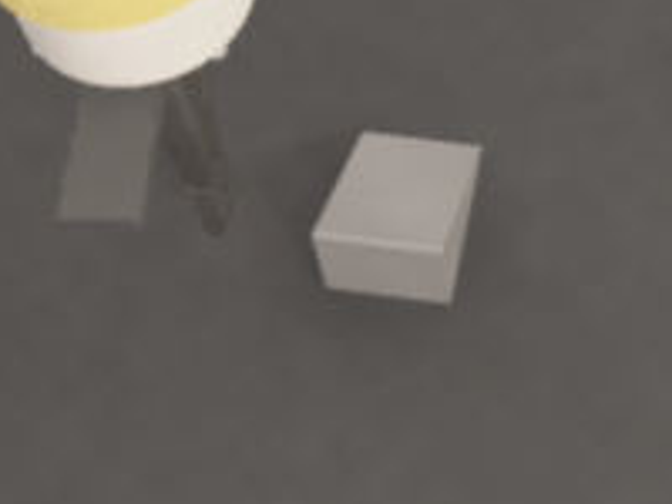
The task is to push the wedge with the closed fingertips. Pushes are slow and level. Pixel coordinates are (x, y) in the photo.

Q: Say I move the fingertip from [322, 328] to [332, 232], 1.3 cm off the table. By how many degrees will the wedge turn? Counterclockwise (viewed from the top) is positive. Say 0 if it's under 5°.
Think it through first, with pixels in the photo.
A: In the photo, it goes mostly up.
The center of mass is at [397, 221].
The push's line passes left of the center of mass.
Pushing up, left of the center of mass, turns it clockwise.
Answer: -33
